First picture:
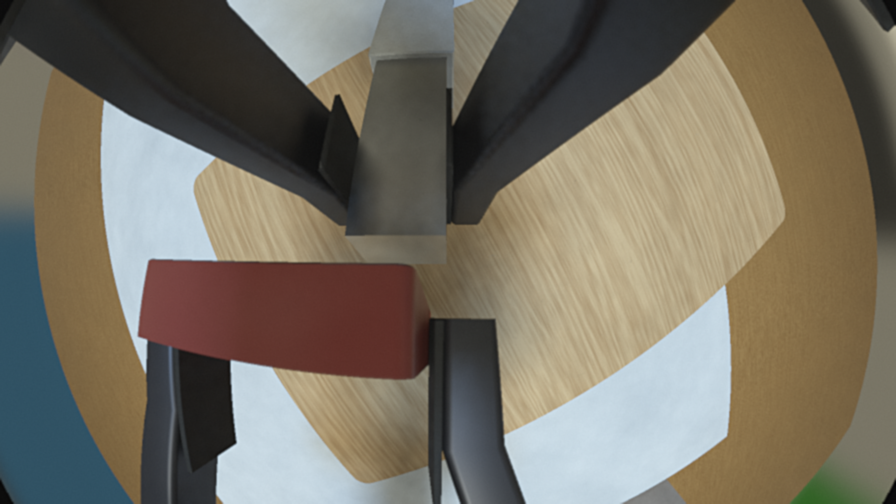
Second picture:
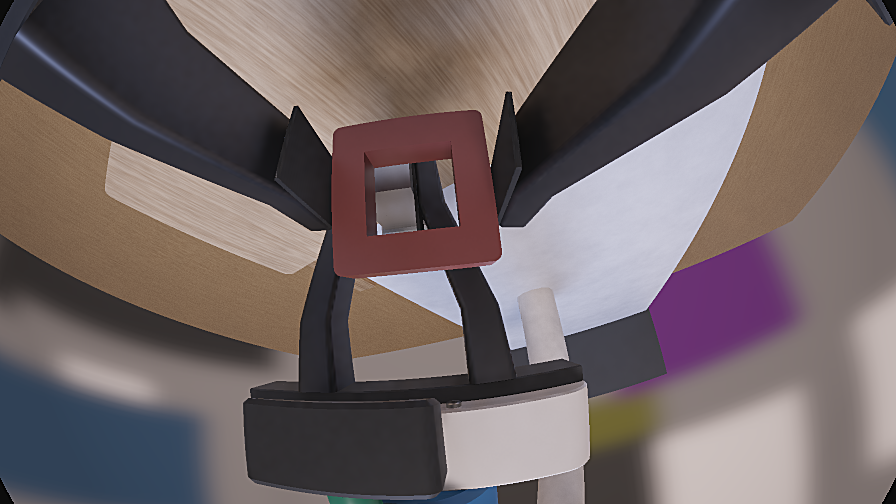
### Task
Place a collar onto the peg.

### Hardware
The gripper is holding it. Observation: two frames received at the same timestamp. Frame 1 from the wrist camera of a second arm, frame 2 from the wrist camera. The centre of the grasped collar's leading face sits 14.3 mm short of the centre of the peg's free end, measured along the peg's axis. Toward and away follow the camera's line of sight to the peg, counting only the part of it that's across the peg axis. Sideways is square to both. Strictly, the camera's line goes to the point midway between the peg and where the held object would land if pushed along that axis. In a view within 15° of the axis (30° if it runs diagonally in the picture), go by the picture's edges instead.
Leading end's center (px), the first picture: (308, 294)
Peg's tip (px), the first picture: (401, 251)
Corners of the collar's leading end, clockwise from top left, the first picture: (143, 257), (415, 262), (431, 312), (270, 305)
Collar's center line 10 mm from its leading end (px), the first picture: (304, 351)
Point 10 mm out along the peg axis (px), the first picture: (399, 292)
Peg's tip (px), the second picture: (378, 163)
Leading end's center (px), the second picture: (415, 199)
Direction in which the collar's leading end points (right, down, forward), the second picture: [0.02, 0.13, 0.99]
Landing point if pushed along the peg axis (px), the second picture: (420, 212)
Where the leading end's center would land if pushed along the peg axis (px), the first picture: (318, 218)
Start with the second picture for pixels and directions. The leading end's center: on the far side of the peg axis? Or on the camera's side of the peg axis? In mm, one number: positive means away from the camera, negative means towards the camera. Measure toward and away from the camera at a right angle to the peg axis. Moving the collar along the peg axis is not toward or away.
-23.4
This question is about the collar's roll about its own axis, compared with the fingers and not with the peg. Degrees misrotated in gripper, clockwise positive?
-5°
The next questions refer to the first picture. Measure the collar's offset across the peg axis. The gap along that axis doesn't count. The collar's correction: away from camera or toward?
Away from the camera.
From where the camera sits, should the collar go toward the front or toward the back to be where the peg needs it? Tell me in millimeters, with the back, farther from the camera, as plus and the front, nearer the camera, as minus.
+15.4 mm
